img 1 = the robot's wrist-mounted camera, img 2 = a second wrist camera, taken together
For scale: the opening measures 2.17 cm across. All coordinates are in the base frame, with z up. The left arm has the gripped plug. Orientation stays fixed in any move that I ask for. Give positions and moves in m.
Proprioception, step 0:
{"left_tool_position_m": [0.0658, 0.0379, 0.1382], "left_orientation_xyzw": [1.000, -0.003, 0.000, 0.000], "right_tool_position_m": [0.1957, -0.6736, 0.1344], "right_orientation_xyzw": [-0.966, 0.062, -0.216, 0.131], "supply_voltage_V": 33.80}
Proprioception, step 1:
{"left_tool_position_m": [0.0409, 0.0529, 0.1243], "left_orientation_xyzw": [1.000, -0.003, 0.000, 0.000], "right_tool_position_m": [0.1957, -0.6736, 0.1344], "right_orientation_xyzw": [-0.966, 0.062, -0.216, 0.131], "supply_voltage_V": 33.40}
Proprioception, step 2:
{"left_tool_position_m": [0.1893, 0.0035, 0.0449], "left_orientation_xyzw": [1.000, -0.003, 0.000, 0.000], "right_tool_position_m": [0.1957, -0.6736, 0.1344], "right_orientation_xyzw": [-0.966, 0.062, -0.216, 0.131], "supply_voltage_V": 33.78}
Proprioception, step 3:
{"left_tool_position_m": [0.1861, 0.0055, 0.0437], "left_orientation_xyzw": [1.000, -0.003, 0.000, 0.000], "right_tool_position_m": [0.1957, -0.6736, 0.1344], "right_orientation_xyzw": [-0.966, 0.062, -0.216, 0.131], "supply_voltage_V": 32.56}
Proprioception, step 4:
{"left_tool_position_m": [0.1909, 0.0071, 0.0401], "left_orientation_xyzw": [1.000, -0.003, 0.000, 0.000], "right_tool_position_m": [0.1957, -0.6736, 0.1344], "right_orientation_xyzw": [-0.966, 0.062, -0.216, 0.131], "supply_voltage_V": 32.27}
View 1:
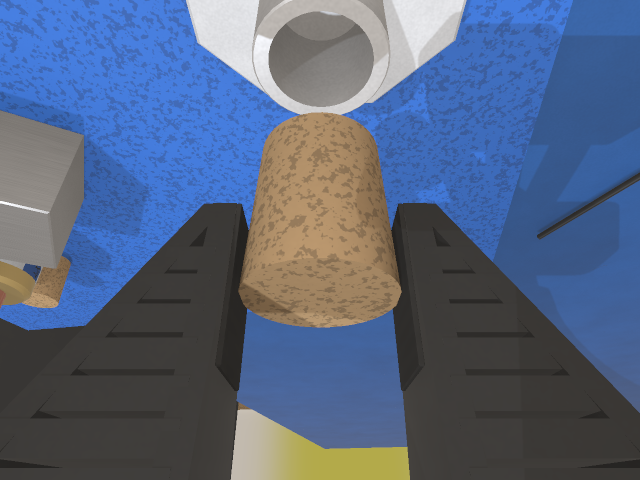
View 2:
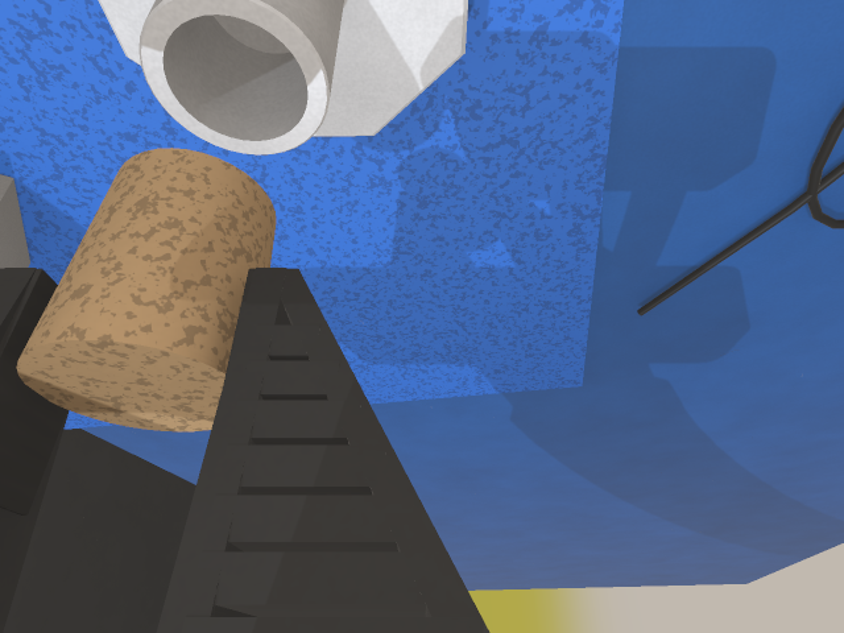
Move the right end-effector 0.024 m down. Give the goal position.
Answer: [0.1957, -0.6736, 0.1104]

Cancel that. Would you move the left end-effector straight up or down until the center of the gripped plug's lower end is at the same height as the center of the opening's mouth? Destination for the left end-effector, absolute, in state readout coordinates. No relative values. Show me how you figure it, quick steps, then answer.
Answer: Now at [0.1909, 0.0071, 0.0401]
Move by [0.0000, 0.0000, -0.0264]
x: 0.1909 + 0.0000 = 0.1909
y: 0.0071 + 0.0000 = 0.0071
z: 0.0401 - 0.0264 = 0.0137
So: [0.1909, 0.0071, 0.0137]

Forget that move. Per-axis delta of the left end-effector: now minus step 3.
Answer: [0.0048, 0.0016, -0.0036]
